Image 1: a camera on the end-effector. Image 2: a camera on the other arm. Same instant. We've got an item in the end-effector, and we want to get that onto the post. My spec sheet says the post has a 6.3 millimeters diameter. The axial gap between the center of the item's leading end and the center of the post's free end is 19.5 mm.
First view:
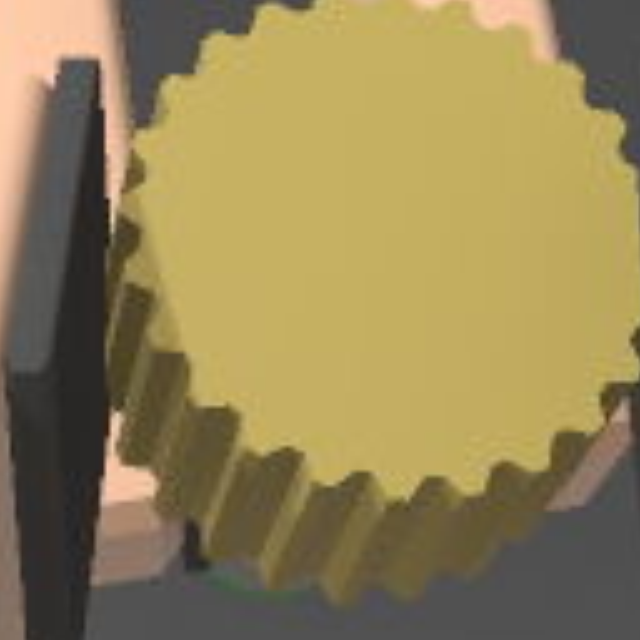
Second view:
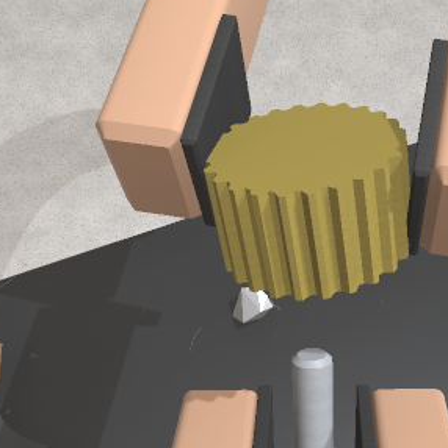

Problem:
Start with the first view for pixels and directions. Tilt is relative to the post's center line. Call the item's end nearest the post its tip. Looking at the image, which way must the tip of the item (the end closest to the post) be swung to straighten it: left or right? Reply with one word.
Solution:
right
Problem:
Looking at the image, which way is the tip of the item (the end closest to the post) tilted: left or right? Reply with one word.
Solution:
left
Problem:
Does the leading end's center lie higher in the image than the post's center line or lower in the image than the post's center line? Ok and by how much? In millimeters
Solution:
Higher, 3.6 mm
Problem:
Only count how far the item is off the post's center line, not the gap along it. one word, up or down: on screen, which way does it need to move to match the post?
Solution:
down
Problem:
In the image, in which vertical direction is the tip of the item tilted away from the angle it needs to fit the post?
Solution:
Down
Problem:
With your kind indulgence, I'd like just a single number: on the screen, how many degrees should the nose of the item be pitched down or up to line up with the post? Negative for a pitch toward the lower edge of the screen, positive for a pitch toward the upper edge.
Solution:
+15°
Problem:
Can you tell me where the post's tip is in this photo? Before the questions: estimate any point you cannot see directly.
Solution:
[339, 447]
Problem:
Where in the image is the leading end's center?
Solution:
[344, 348]
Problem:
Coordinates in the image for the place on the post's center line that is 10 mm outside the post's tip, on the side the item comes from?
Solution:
[357, 433]
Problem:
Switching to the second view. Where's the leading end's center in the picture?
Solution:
[317, 242]
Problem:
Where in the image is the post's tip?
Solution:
[312, 354]
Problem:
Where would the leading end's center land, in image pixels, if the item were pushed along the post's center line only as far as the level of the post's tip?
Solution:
[319, 365]
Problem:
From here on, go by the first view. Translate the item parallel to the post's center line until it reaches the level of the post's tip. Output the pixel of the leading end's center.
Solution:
[310, 386]
